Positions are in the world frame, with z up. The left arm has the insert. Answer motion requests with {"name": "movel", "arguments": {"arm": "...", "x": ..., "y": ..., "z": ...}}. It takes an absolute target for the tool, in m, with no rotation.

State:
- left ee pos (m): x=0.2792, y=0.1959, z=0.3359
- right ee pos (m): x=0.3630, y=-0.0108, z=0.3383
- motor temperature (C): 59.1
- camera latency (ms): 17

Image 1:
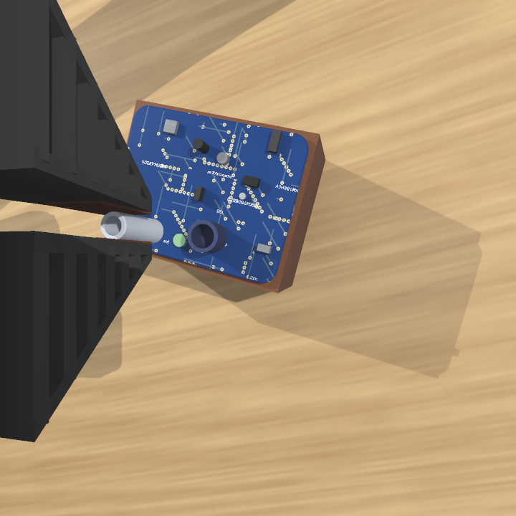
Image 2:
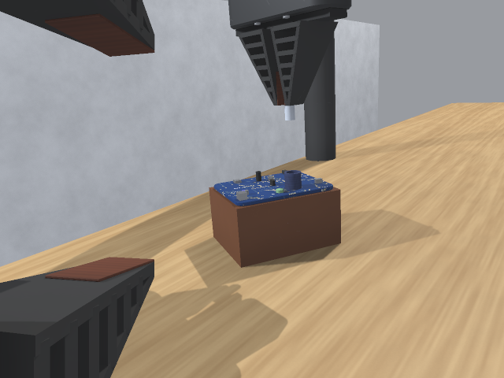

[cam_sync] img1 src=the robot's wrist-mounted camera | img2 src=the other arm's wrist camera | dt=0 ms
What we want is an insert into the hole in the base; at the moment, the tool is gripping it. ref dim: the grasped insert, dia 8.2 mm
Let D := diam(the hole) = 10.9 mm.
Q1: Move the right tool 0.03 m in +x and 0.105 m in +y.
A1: {"name": "movel", "arguments": {"arm": "right", "x": 0.3930, "y": 0.0942, "z": 0.3383}}
